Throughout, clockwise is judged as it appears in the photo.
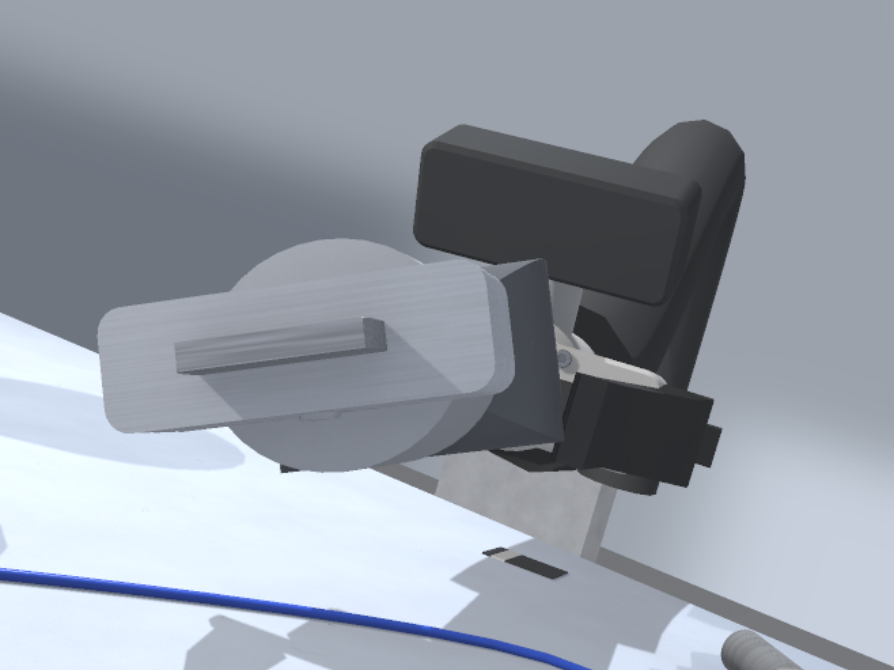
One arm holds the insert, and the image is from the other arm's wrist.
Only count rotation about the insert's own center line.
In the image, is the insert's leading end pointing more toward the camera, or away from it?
toward
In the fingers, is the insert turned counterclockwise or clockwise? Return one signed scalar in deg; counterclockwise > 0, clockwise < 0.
23.6
